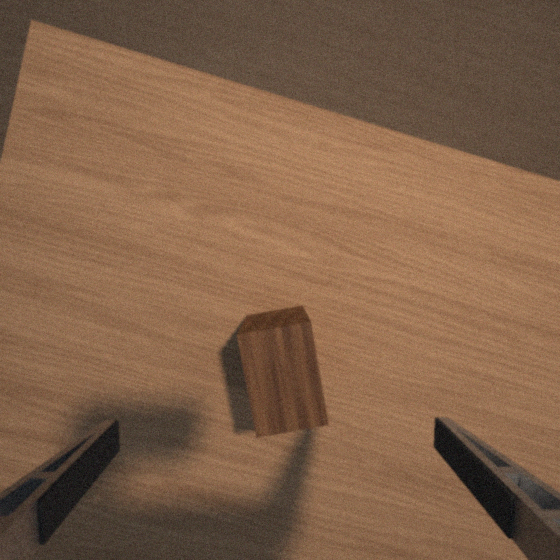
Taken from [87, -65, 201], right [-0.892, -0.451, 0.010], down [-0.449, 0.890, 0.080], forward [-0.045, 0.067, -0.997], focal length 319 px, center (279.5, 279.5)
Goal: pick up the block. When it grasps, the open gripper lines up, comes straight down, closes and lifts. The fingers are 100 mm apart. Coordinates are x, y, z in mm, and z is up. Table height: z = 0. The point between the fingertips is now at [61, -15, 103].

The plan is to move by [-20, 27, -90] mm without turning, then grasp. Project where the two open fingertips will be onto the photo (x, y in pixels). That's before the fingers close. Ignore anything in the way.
[204, 402] and [368, 401]

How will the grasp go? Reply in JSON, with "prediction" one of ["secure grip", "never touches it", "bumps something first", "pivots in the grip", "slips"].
{"prediction": "slips"}

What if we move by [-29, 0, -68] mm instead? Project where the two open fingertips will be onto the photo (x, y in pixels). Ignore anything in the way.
[232, 386] and [418, 384]
